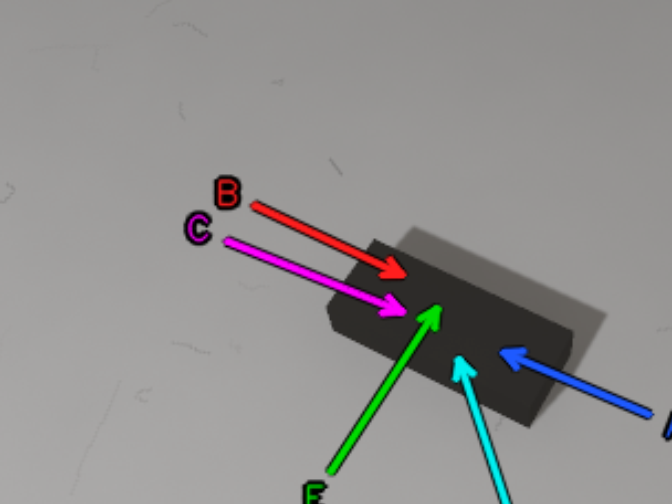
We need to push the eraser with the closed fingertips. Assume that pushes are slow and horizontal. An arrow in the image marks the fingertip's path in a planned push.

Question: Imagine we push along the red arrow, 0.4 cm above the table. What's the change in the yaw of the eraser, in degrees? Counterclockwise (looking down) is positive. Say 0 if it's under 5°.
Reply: -9
